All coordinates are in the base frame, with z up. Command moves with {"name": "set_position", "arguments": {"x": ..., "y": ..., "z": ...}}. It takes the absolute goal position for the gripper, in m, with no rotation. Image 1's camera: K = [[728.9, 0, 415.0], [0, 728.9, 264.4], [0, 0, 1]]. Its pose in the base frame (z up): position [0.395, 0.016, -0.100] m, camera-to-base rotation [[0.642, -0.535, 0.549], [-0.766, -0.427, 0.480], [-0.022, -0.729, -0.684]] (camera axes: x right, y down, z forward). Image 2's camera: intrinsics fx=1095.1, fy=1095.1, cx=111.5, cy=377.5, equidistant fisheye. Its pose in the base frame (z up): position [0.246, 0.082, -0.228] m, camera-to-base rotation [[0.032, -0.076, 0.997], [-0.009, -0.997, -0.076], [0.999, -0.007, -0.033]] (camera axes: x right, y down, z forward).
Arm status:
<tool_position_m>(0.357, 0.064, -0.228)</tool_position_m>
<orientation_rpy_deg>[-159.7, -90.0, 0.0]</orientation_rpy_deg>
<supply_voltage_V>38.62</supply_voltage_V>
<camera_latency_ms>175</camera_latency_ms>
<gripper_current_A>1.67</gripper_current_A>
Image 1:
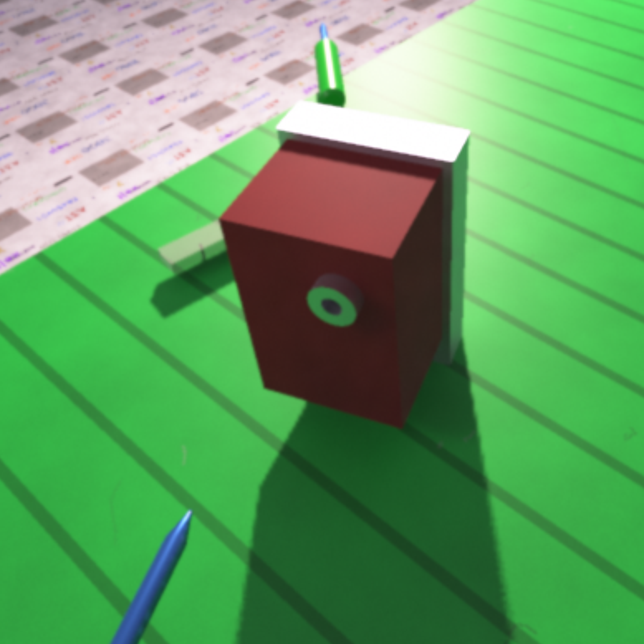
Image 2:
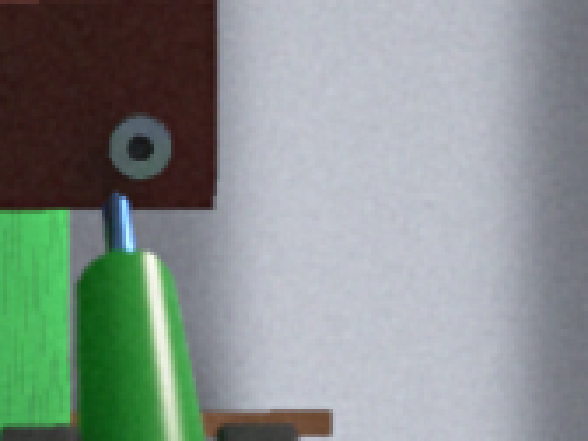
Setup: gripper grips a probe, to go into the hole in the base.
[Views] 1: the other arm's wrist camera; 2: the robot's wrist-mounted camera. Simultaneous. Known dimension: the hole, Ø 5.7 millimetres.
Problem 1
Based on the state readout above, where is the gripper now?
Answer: (0.357, 0.064, -0.228)
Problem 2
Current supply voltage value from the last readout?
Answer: 38.62 V
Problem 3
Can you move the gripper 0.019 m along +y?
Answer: {"name": "set_position", "arguments": {"x": 0.357, "y": 0.083, "z": -0.228}}
